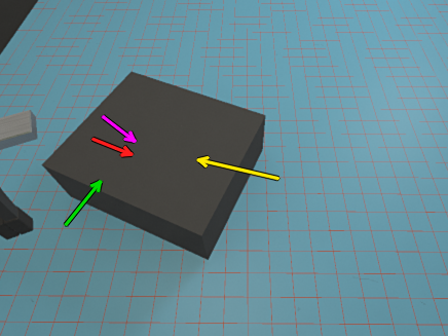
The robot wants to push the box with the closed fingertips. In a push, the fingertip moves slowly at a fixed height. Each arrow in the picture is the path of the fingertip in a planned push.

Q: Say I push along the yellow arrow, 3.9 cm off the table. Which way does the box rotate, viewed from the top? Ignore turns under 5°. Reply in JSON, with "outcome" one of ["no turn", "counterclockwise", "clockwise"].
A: {"outcome": "no turn"}
